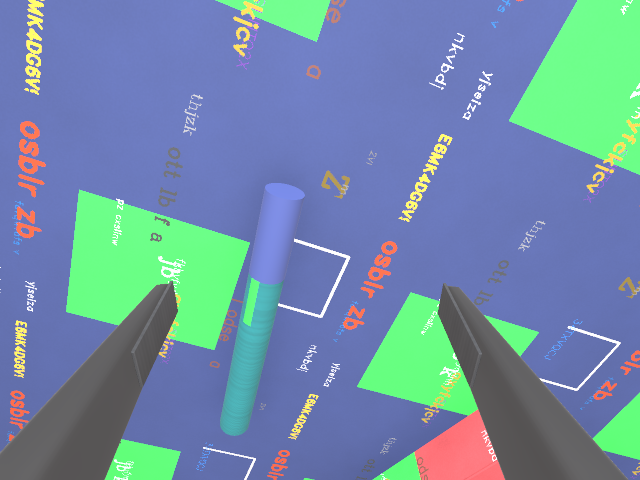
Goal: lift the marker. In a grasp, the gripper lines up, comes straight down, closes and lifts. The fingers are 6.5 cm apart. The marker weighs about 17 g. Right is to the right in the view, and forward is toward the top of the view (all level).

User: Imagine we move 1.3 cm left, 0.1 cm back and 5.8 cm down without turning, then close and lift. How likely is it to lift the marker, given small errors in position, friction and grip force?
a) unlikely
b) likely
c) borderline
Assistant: a

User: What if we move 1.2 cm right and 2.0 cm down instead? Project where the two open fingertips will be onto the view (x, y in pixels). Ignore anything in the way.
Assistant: [236, 255] and [461, 258]

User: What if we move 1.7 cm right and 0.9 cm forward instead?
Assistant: [244, 262] and [518, 264]

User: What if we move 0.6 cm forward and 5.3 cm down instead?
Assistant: [217, 194] and [401, 197]

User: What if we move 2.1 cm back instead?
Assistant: [188, 359] and [429, 360]

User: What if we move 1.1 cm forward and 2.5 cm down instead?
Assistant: [194, 214] and [421, 217]

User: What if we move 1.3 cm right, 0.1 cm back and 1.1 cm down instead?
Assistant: [237, 274] and [477, 276]

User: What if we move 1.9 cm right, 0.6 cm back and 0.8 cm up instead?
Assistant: [249, 338] and [523, 340]
